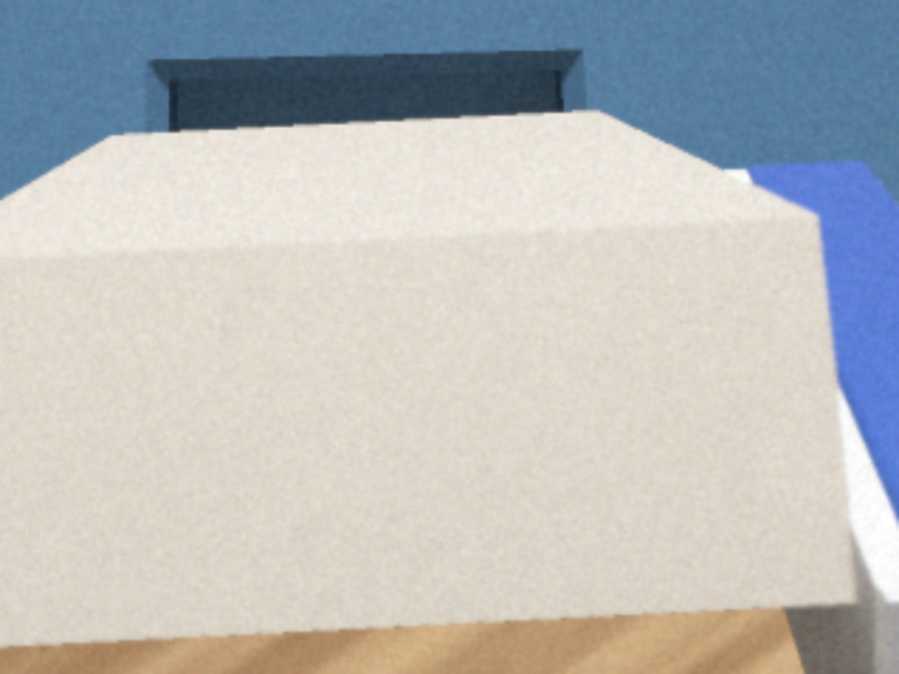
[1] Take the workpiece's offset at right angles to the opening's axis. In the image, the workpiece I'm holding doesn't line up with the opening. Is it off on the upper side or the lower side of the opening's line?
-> lower
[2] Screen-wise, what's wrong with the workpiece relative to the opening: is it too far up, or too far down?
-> It's too far down on the screen.
